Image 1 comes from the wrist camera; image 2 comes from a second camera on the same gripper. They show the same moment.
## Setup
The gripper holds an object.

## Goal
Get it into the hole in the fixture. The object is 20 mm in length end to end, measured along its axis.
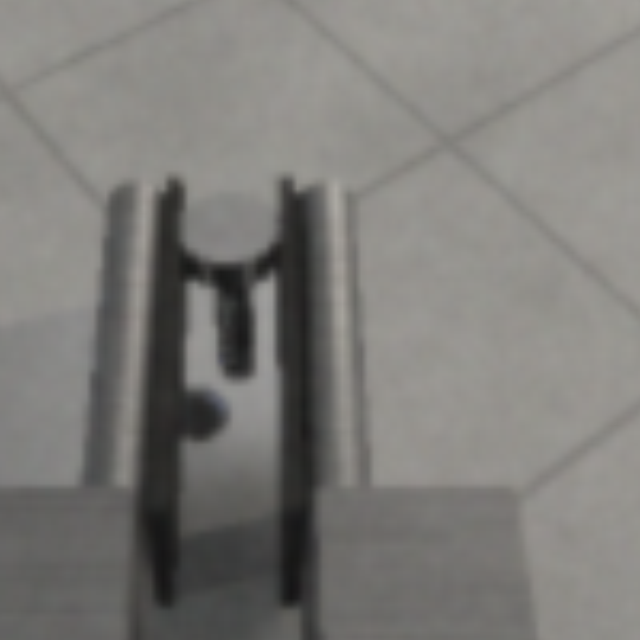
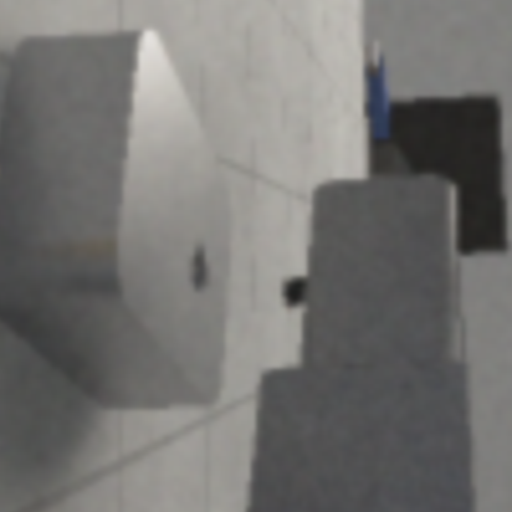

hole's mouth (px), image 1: (197, 414)
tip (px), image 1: (238, 368)
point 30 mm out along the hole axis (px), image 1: (188, 239)
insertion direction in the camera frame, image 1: [0.00, 0.71, 0.71]
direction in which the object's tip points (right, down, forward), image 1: [0.04, 0.79, 0.62]
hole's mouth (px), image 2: (199, 272)
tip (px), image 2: (284, 294)
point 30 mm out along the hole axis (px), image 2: (454, 261)
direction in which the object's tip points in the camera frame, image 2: [-0.99, 0.16, -0.01]
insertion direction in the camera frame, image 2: [-1.00, 0.05, 0.05]
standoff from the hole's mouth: 9.4 mm
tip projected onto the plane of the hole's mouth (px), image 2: (206, 297)
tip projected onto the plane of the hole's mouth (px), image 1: (239, 417)

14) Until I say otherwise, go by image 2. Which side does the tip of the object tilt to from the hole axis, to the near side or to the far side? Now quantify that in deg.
Unclear from this view: probably between 27° to the near side and 9° to the far side. I'd look again from closer, or from another side.

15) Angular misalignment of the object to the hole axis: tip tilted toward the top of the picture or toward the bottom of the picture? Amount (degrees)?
Hard to tell from this view: probably between 11° up and 25° down. A closer look or another angle would help.

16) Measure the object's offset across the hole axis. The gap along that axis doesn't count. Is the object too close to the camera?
No.

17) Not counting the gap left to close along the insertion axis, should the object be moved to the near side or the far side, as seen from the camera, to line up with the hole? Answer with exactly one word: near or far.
near

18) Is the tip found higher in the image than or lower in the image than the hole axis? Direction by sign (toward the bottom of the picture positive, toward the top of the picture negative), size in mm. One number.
2.9

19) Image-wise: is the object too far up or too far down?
Too far down

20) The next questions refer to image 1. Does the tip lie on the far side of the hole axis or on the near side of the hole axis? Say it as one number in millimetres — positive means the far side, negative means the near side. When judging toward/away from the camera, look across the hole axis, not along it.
-0.6
